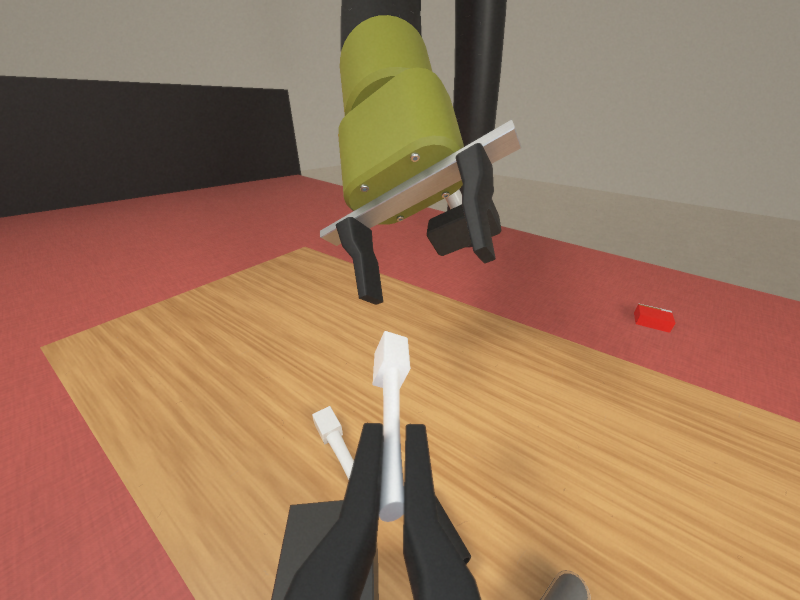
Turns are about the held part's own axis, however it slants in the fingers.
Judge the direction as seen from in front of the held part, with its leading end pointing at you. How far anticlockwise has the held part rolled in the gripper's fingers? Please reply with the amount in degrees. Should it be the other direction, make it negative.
22
